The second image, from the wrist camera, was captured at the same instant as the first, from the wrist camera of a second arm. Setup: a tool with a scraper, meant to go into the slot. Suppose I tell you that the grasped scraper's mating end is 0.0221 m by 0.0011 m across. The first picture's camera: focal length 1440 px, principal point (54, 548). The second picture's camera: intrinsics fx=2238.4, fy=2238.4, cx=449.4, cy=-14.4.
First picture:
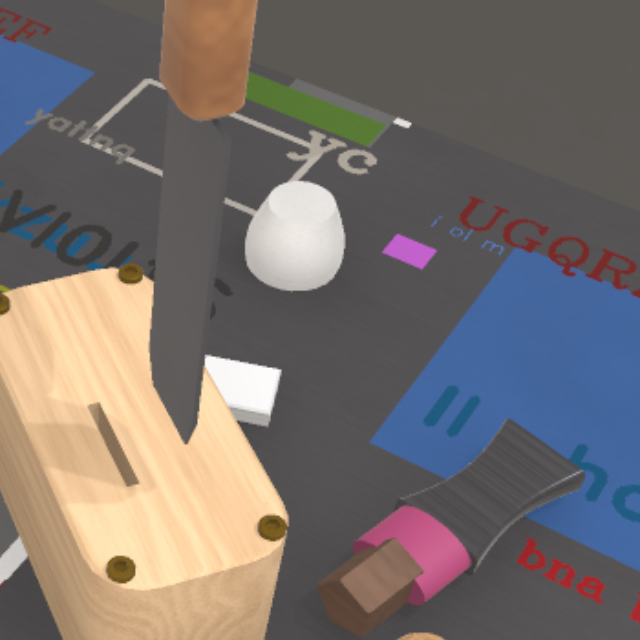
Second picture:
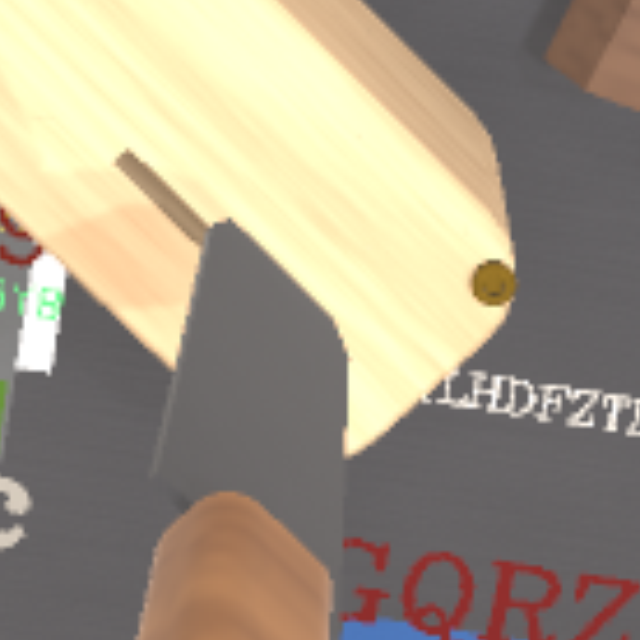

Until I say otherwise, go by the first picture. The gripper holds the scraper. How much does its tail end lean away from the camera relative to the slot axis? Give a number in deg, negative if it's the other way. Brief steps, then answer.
Tip at (169, 413)
50 mm back along its center line: (189, 211)
If it were straight, that would be at (189, 211)
The difference has a component of 0.1 px towards the camera
At about 3.82 px/mm, that's 0.1 / 3.82 = 0.0 mm
Its tail end leans asin(0.0 / 50) = 0° that way
Answer: 0
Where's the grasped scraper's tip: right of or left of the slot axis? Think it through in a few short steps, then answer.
Tip at (169, 413), slot at (112, 443)
Gap along the axis ≈ 15.0 mm
Pushed straight in, it lands at (164, 463)
Its miss has a component of 53.5 px right
Scale that way ≈ 4.86 px/mm
Offset = 53.5 / 4.86 = 11.0 mm
Answer: right
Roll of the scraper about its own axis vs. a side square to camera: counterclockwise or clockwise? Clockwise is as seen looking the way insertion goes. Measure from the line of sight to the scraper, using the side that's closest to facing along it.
counterclockwise
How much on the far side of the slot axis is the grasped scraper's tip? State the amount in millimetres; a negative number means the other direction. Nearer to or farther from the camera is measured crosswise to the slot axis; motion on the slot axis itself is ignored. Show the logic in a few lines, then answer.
The first picture: tip at (169, 413), slot at (112, 443)
The second picture: tip at (281, 269), slot at (189, 222)
Let g be the gap along the axis, d the offset away from the first picture's camera, and s the offset to the right in the first picture
s ≈ 11.0 mm
In the first picture it looks 6.4 mm out along the axis: 0.67 g + 0.74 d - 0.02 s = 6.4
In the second picture it looks 2.8 mm out along the axis: 0.33 g - 0.78 d - 0.52 s = 2.8
Solving: g = 15.0 mm, d = -4.6 mm
Answer: -4.6
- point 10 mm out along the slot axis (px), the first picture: (114, 410)
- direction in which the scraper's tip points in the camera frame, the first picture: [0.00, 0.61, 0.79]
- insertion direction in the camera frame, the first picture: [-0.01, 0.61, 0.79]
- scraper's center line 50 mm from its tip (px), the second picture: (258, 452)
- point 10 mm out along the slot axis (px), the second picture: (182, 250)
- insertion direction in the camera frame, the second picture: [-0.03, -0.22, 0.97]
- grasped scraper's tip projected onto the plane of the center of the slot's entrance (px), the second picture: (286, 227)
